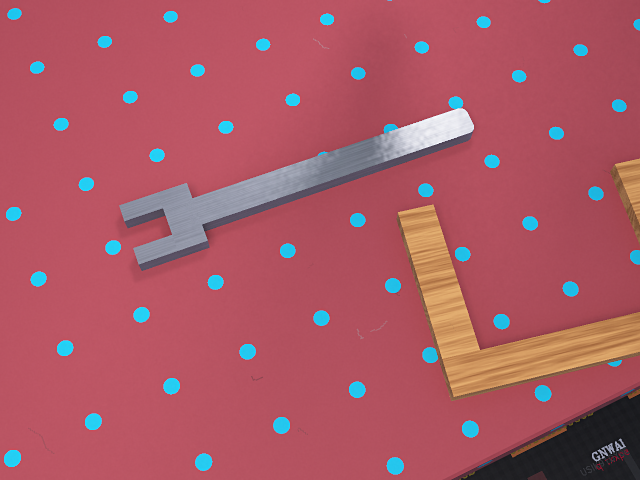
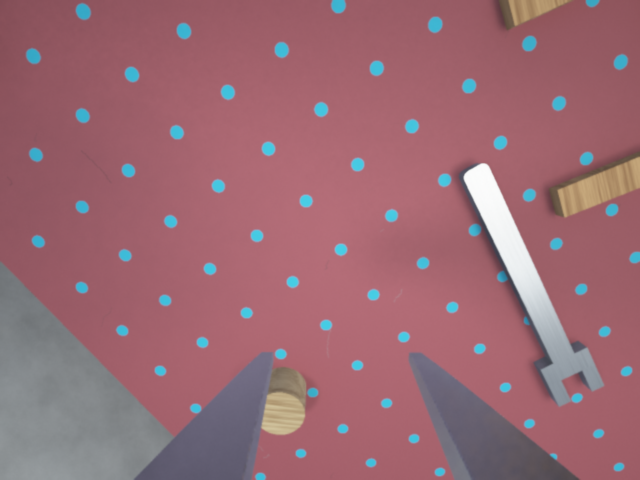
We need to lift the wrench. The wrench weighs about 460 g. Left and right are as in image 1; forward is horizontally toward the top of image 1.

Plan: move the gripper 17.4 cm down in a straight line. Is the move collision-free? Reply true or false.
false
